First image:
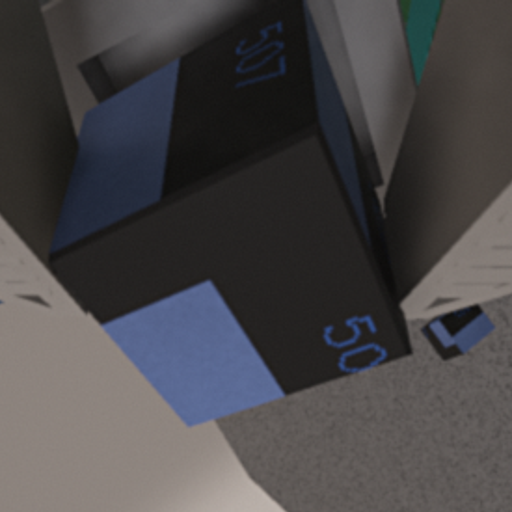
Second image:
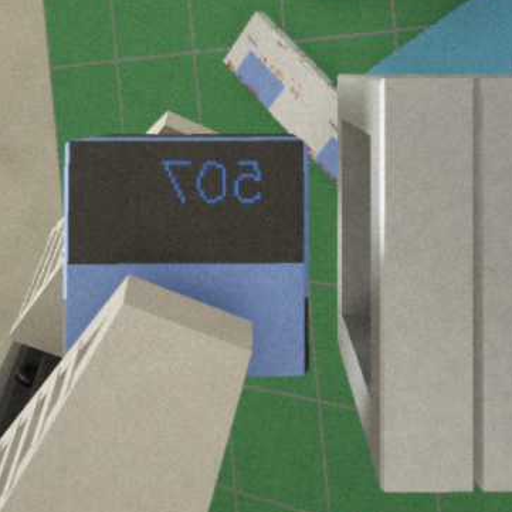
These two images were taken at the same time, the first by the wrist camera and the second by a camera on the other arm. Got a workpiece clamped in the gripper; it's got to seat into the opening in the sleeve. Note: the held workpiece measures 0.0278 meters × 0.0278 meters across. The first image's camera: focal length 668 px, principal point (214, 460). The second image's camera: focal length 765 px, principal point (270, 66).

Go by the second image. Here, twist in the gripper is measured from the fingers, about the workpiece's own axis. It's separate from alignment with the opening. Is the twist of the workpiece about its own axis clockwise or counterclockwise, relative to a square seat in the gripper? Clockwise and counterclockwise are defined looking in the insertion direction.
counterclockwise

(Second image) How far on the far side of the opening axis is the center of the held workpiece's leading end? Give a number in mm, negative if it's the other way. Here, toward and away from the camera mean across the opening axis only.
0

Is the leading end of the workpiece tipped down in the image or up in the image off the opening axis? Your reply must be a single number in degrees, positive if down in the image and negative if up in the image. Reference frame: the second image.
0

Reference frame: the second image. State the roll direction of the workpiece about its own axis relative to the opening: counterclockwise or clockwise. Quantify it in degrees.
counterclockwise, 3°

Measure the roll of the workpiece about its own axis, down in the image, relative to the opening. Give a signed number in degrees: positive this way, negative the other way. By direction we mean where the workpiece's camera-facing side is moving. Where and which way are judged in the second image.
-3

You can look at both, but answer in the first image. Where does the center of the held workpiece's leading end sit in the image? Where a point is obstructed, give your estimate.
(240, 158)

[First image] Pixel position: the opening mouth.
(240, 128)

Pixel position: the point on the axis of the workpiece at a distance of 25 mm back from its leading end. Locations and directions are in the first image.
(239, 284)

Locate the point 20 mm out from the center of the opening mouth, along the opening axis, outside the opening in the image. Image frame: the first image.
(239, 215)

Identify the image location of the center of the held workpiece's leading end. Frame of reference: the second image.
(302, 237)

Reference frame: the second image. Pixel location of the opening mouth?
(354, 238)

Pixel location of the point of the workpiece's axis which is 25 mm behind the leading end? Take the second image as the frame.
(120, 238)

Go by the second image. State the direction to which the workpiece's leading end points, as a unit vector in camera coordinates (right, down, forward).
[1.00, 0.00, 0.02]

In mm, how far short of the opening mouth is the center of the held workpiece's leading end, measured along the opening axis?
7 mm

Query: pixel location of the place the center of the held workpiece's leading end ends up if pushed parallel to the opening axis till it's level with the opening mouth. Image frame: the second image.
(354, 237)

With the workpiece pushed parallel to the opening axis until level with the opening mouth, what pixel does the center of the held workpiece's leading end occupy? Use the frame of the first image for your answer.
(240, 129)

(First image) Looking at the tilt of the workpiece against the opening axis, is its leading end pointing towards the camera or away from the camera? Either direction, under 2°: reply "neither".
neither
